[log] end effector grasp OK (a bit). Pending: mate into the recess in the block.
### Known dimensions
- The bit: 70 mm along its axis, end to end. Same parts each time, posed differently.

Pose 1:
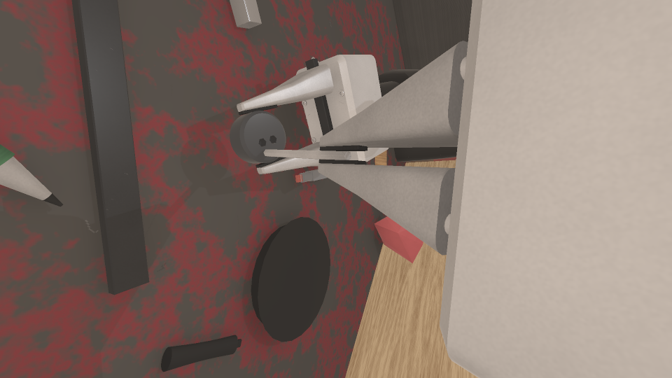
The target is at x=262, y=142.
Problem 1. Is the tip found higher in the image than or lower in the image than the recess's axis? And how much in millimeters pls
Lower, 6.8 mm
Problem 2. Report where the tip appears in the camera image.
x=266, y=152
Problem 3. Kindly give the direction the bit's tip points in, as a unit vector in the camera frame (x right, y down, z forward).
[-0.72, -0.11, 0.68]

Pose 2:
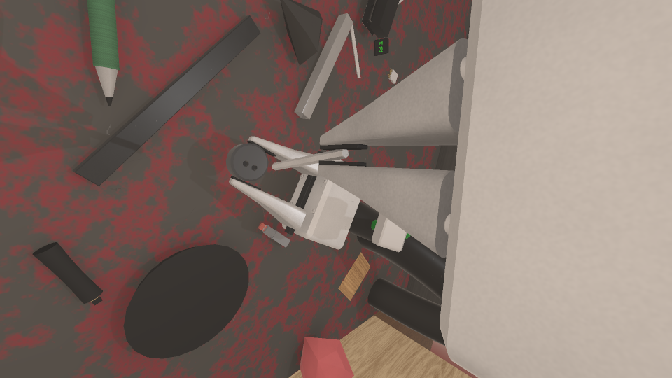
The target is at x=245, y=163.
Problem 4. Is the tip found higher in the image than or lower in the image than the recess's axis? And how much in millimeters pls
Lower, 0.9 mm
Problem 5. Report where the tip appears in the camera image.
x=274, y=166
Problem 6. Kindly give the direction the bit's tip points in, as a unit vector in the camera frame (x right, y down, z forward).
[-0.64, 0.03, 0.77]

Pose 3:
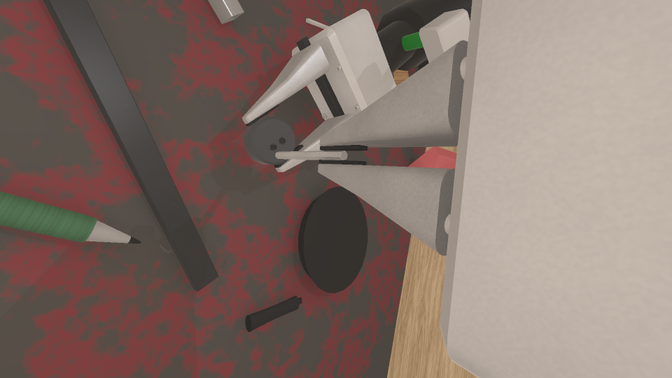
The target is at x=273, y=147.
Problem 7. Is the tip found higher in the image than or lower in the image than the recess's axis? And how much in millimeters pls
Lower, 5.4 mm
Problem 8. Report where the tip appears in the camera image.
x=278, y=155
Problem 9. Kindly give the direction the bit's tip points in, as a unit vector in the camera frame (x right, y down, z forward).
[-0.61, -0.10, 0.79]

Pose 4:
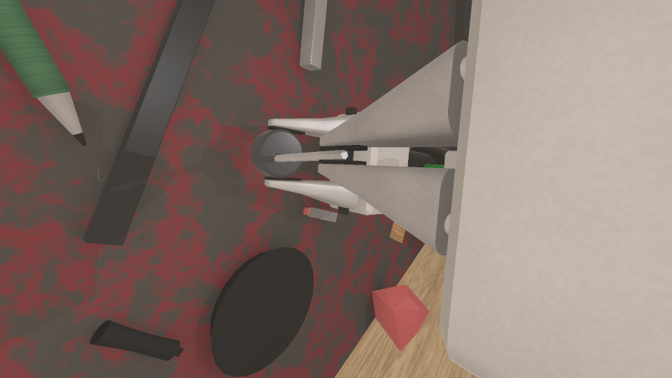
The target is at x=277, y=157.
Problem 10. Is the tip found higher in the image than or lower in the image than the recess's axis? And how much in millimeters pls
Lower, 0.7 mm
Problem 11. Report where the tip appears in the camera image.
x=277, y=158
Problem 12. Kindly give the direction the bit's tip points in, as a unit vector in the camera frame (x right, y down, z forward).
[-0.62, -0.06, 0.78]

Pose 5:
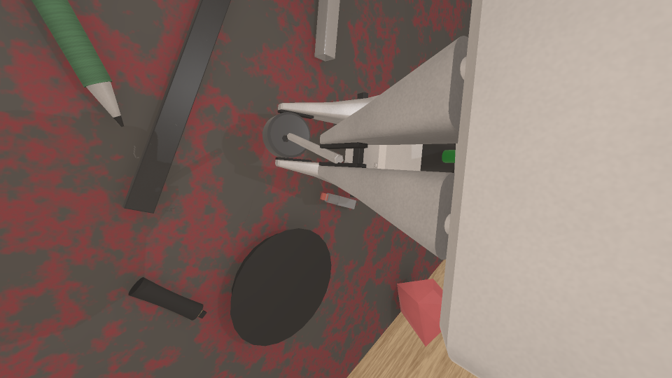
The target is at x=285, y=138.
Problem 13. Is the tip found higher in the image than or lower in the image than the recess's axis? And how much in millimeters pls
Higher, 0.7 mm
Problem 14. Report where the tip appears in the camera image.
x=290, y=136
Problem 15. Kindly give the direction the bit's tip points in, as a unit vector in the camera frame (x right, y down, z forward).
[-0.46, -0.31, 0.83]

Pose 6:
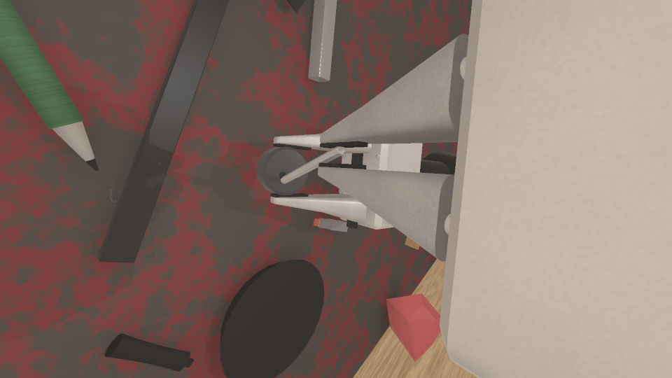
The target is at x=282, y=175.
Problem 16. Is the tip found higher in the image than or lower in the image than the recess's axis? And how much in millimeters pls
Lower, 3.2 mm
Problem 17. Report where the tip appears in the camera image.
x=283, y=180
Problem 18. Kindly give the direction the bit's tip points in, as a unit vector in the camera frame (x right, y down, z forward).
[-0.54, 0.18, 0.82]

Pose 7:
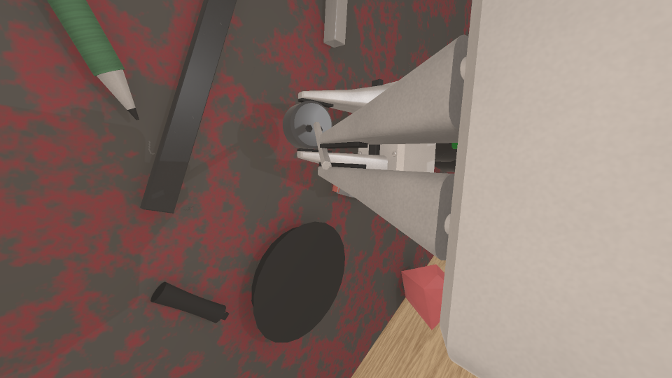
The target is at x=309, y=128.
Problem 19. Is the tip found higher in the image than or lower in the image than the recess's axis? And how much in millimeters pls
Higher, 1.4 mm
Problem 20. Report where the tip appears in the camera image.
x=316, y=124
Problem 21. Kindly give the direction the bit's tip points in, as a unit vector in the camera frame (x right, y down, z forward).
[-0.13, -0.48, 0.87]

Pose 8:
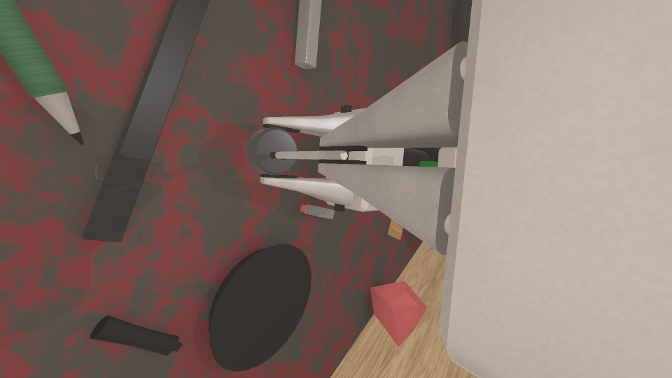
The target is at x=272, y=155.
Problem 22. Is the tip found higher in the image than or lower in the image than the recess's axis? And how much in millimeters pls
0.0 mm
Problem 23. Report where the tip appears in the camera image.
x=278, y=155
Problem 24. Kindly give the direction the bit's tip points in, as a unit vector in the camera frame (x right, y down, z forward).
[-0.61, -0.10, 0.79]
